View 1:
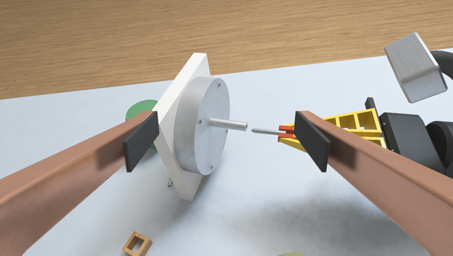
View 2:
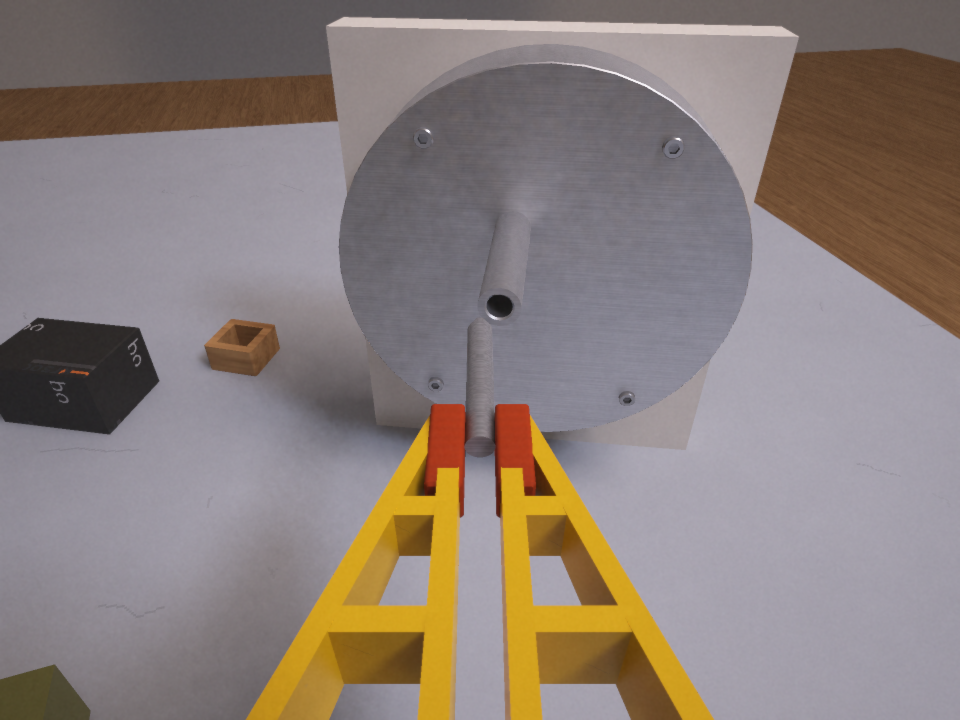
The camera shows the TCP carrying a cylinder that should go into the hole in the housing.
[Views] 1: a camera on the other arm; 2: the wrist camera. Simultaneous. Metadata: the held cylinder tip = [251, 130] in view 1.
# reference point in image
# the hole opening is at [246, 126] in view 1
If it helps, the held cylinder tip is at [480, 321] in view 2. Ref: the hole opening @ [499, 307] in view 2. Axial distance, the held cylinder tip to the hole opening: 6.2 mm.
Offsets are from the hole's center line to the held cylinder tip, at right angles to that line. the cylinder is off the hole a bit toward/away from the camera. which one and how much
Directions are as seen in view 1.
toward, 2.4 mm
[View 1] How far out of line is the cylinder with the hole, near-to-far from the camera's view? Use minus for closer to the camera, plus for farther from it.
-2.4 mm
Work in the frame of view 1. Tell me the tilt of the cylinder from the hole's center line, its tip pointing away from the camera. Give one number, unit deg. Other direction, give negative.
-6.7
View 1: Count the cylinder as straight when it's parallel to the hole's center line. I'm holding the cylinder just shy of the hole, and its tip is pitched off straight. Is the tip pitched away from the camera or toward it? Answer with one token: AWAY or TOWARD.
TOWARD
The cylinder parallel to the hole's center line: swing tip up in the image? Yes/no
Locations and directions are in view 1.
Yes
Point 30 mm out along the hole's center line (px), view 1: [274, 131]
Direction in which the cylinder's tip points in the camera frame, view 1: [-0.98, -0.10, 0.17]
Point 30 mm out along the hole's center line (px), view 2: [484, 393]
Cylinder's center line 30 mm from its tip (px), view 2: [480, 422]
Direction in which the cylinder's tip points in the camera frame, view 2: [0.00, -0.63, 0.77]
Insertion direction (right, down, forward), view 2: [0.11, -0.59, 0.80]
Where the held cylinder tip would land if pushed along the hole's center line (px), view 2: [483, 306]
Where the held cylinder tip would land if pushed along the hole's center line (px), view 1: [245, 129]
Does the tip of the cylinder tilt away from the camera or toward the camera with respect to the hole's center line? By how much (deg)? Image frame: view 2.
Toward, 2.0°
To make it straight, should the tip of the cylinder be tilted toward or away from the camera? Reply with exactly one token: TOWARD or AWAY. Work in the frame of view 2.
AWAY
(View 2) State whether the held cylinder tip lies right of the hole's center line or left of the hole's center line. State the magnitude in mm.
Left, 3.5 mm
